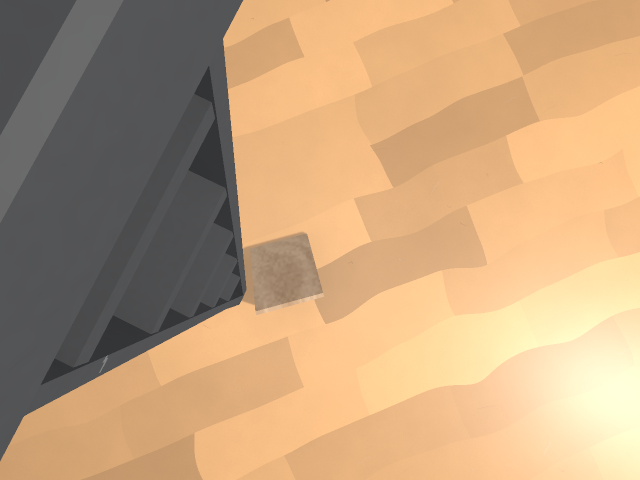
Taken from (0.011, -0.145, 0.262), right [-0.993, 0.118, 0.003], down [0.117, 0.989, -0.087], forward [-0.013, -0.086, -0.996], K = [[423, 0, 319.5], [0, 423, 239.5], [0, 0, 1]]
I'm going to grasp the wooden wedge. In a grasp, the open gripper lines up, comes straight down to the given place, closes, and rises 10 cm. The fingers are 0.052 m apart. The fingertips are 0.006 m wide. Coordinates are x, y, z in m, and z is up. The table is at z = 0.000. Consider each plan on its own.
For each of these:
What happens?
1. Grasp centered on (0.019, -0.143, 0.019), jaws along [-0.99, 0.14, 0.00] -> A finger hits the wooden wedge on the way in.
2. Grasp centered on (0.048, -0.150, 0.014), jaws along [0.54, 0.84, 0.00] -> It slips out of the fingers as they lift.
